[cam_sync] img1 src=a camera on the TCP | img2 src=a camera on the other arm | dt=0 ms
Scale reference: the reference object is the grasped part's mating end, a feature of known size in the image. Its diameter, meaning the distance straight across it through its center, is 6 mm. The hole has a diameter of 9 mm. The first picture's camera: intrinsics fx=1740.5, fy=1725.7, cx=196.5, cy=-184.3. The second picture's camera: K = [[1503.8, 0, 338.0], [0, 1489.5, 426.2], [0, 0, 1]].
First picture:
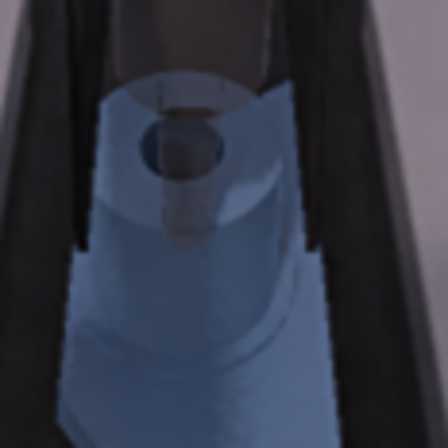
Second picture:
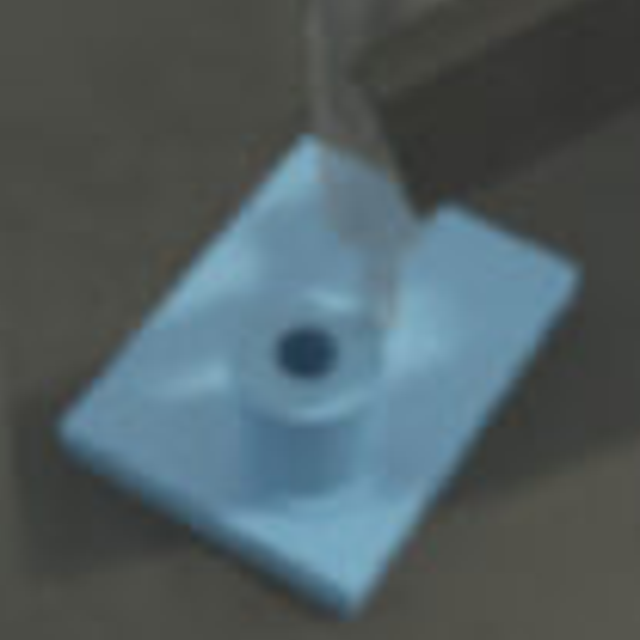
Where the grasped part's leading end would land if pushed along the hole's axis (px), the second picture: [381, 323]
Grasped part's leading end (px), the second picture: [381, 321]
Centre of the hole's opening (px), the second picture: [307, 353]
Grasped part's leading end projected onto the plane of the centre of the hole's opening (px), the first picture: [186, 234]
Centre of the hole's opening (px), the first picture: [181, 147]
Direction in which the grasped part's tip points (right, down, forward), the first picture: [-0.02, 0.78, 0.62]
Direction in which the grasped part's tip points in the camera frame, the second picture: [0.03, 0.50, 0.86]
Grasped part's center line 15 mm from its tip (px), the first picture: [189, 132]
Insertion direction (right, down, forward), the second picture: [-0.01, 0.50, 0.87]
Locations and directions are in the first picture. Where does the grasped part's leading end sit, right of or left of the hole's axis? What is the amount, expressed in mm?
0.4 mm right
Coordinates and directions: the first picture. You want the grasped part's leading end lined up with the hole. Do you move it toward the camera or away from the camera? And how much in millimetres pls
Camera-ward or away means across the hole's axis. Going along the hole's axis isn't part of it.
11.2 mm away
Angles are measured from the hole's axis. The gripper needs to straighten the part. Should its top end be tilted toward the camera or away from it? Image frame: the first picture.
toward
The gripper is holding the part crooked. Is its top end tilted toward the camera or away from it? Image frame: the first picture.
away
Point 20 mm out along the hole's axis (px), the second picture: [305, 266]
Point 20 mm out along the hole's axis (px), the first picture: [180, 19]
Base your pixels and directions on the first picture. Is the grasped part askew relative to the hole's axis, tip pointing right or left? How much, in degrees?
1° left
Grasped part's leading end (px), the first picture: [186, 231]
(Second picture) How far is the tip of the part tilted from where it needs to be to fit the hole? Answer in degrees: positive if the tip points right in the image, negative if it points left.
+2°
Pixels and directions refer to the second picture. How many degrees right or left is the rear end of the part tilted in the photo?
2° left.
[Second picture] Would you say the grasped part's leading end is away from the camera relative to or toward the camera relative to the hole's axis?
Away
